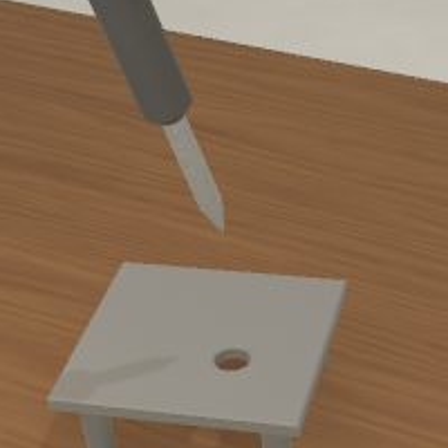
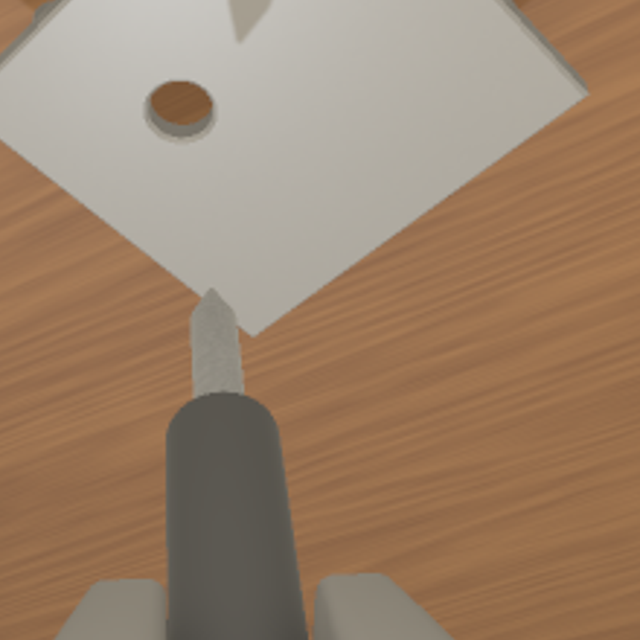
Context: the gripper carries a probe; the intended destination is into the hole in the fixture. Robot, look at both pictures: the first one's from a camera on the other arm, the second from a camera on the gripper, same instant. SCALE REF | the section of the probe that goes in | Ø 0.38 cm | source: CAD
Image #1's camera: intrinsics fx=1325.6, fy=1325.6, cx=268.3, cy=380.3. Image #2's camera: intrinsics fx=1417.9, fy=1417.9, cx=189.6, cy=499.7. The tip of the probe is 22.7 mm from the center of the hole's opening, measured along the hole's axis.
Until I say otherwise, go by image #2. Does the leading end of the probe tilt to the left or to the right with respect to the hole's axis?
left
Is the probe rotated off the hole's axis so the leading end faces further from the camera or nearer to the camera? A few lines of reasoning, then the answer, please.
Leading end at (211, 291)
30 mm back along its center line: (225, 483)
If it were straight, that would be at (195, 564)
The difference has a component of 71.7 px nearer to the camera
At about 9.48 px/mm, that's 71.7 / 9.48 = 7.6 mm
Its back end leans asin(7.6 / 30) = 15° that way, so its leading end points further from the camera
Final answer: further
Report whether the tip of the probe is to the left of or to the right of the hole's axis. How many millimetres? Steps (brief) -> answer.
Leading end at (211, 291), hole at (180, 112)
Gap along the axis ≈ 22.7 mm
Pushed straight in, it lands at (220, 138)
Its miss has a component of 41.5 px to the right
Scale that way ≈ 10.54 px/mm
Offset = 41.5 / 10.54 = 3.9 mm
Final answer: 3.9 mm right
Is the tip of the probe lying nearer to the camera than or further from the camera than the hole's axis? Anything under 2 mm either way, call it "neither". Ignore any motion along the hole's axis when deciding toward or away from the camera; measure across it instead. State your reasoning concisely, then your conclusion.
Image #2: leading end at (211, 291), hole at (180, 112)
Image #1: leading end at (222, 231), hole at (231, 357)
Let g be the gap along the axis, d the offset away from image #2's camera, and s the offset to the right in image #2
s ≈ 3.9 mm
In image #2 it looks 14.3 mm out along the axis: 0.54 g + 0.84 d - 0.02 s = 14.3
In image #1 it looks 20.6 mm out along the axis: 0.78 g + 0.23 d + 0.58 s = 20.6
Solving: g = 22.8 mm, d = 2.5 mm
Final answer: further
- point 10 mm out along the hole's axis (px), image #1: (226, 310)
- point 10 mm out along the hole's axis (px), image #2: (174, 174)
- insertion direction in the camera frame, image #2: [0.05, -0.74, 0.67]
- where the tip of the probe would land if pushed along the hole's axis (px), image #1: (235, 340)
